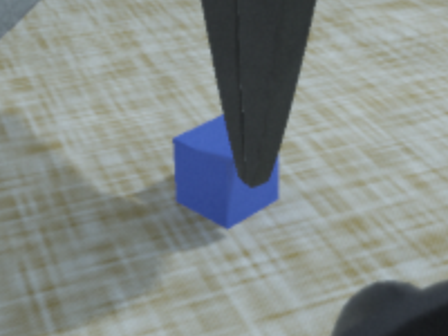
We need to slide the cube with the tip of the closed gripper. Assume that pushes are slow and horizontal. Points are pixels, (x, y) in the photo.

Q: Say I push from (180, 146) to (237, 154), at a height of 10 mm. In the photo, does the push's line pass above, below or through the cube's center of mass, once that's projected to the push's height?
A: Above it

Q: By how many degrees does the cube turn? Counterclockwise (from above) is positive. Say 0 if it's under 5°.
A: -39
